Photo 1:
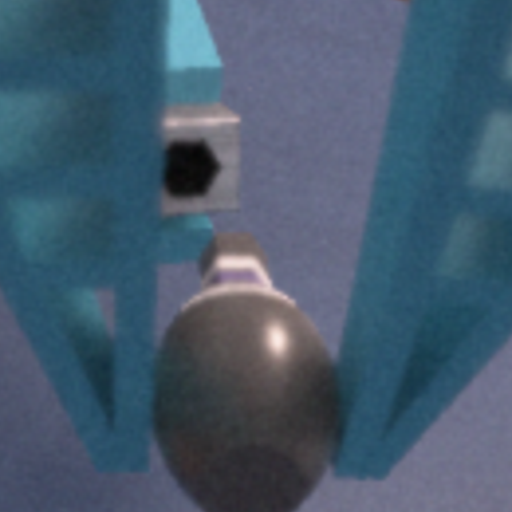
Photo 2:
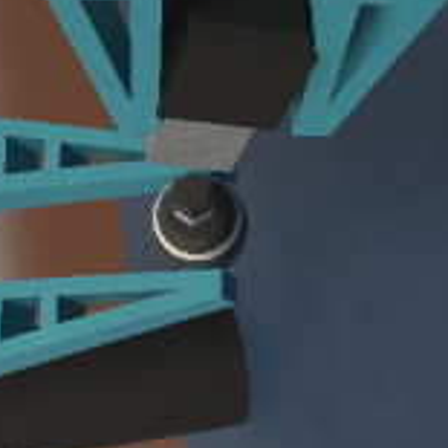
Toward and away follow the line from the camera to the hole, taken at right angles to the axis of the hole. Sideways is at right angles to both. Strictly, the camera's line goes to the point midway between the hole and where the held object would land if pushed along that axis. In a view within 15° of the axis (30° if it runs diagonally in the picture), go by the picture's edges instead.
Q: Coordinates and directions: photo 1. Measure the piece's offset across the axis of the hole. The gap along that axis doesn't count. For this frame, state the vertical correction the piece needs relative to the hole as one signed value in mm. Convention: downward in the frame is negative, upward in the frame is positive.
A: +4.3 mm

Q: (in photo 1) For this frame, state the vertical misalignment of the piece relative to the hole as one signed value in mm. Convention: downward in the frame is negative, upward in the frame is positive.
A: -4.3 mm

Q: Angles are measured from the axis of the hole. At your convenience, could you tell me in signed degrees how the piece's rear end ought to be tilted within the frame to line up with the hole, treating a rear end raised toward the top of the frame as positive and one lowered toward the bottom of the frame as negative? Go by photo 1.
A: +17.2°

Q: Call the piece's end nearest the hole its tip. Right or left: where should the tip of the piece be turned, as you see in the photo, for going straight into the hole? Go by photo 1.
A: left

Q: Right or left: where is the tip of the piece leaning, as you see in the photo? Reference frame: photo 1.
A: right

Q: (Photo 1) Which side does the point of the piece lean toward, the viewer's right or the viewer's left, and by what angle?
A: The viewer's right, 12.5°
